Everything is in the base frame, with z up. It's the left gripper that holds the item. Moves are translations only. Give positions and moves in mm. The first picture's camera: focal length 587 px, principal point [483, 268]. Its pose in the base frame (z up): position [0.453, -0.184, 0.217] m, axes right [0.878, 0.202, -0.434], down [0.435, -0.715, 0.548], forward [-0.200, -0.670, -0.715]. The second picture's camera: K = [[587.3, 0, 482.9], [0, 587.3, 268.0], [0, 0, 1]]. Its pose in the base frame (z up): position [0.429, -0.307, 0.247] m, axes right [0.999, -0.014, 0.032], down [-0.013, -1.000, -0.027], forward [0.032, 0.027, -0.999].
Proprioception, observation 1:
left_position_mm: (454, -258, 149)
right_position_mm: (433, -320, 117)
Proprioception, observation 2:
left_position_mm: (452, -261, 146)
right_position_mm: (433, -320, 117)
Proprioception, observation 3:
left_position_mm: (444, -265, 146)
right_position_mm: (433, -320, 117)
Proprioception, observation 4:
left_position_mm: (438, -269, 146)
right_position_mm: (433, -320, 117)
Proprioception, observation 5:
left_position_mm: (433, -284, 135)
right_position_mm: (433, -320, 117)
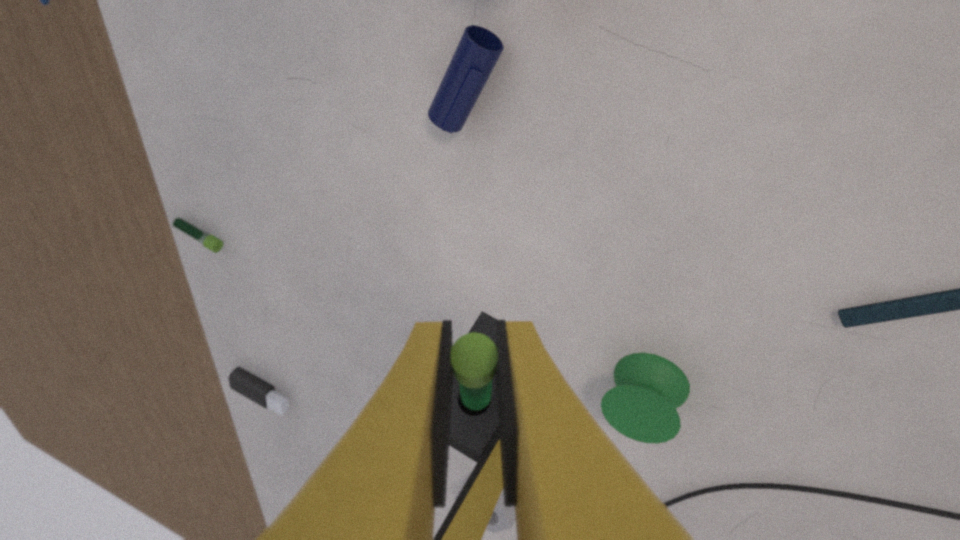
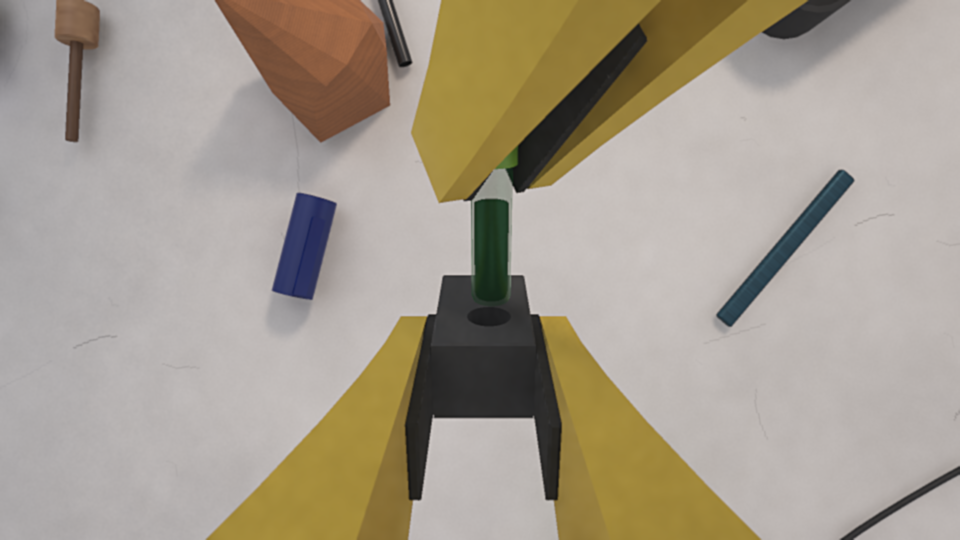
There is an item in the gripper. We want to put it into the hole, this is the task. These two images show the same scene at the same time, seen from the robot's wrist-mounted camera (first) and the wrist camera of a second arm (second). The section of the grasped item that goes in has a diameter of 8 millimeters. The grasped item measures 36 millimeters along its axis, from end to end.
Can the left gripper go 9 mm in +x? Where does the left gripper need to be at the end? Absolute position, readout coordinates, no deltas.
(442, -284, 135)
